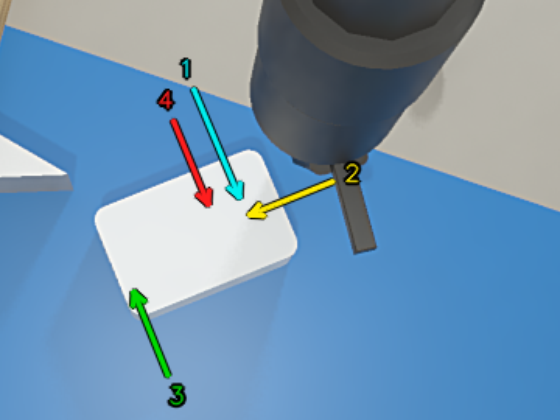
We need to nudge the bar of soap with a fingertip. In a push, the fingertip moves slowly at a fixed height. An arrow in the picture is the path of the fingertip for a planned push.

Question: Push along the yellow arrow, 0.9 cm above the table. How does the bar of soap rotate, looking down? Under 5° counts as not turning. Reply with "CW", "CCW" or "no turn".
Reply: no turn
